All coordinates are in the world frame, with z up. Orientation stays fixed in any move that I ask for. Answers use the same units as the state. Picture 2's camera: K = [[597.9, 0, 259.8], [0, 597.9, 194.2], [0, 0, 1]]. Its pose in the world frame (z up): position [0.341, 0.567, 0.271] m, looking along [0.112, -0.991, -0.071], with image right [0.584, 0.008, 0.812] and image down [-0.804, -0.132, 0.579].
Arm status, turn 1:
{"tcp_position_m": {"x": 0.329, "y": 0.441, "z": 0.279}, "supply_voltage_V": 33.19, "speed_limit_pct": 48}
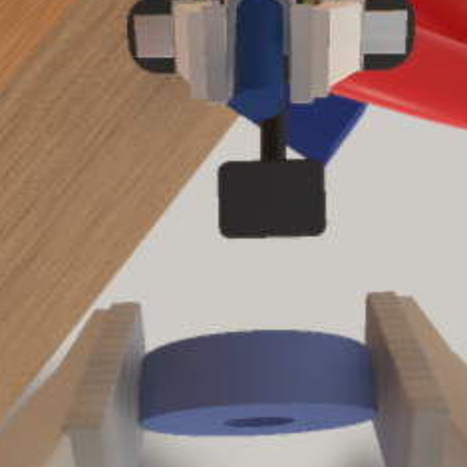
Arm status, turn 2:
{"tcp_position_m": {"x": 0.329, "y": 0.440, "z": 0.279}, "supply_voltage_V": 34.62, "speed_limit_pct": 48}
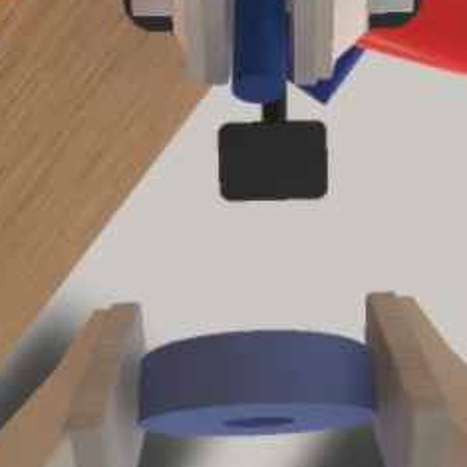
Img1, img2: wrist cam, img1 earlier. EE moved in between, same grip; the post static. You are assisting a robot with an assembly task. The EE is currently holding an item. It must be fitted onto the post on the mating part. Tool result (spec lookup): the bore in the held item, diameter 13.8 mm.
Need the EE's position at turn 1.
{"x": 0.329, "y": 0.441, "z": 0.279}
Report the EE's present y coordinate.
0.440 m
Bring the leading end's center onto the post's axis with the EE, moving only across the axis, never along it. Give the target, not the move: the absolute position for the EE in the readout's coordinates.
{"x": 0.329, "y": 0.443, "z": 0.278}
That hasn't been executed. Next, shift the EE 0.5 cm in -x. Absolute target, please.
{"x": 0.324, "y": 0.440, "z": 0.279}
